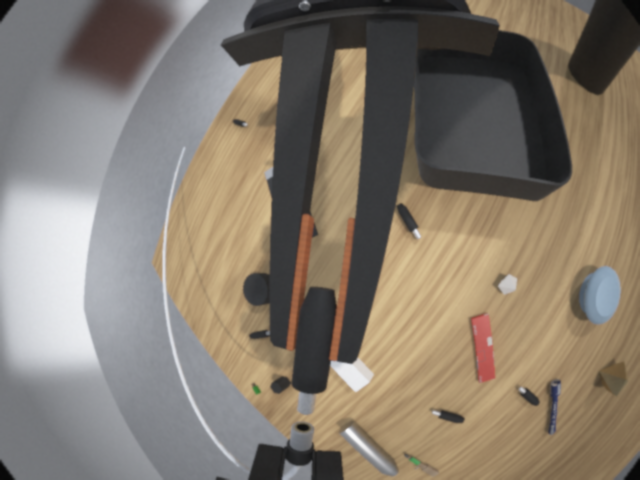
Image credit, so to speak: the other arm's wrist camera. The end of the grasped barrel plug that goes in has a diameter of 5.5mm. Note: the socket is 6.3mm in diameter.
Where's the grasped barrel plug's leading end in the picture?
(305, 411)
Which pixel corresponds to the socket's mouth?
(303, 427)
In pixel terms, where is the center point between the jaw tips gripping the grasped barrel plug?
(313, 353)
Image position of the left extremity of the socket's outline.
(296, 426)
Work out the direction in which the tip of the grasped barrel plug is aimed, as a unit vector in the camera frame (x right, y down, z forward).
[-0.13, 0.99, -0.08]
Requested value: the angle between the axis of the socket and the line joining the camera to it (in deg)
50 deg
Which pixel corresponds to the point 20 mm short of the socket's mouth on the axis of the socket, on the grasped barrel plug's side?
(307, 395)
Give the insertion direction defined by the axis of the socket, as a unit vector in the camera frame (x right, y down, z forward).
[-0.13, 0.99, -0.07]
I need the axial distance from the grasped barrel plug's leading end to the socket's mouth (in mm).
29.5 mm
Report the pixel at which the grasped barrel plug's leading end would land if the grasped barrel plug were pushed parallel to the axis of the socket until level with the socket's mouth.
(297, 465)
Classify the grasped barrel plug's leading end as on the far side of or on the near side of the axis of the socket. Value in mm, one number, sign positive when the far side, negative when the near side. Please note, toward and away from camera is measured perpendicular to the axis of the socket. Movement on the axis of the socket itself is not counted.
-26.0
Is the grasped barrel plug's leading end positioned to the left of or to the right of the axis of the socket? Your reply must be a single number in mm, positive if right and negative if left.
0.0
